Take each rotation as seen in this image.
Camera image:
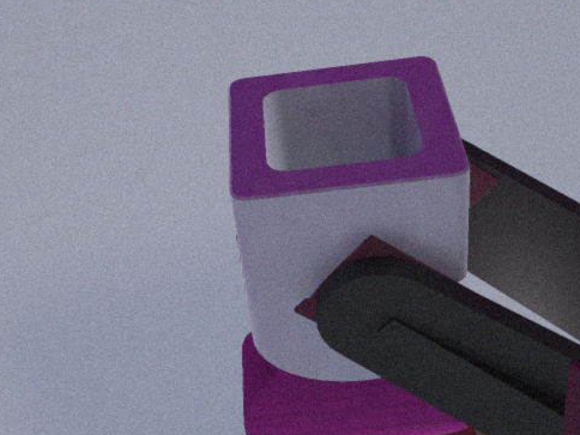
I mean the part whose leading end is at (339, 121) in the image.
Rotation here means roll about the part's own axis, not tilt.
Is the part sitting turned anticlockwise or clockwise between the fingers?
anticlockwise

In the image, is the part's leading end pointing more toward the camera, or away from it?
toward
